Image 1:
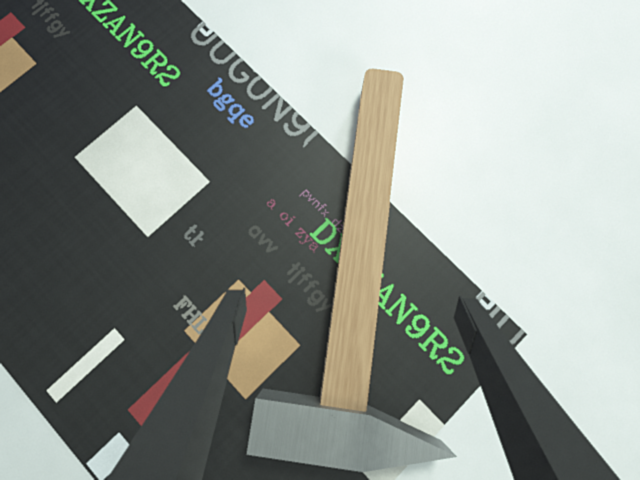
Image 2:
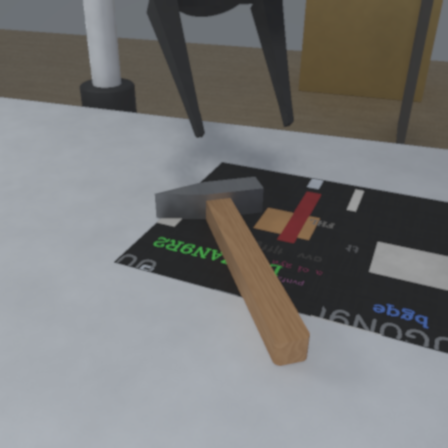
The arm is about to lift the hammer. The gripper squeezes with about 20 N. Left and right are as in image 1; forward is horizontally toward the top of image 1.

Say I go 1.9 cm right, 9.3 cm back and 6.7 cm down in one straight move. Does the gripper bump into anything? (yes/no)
no
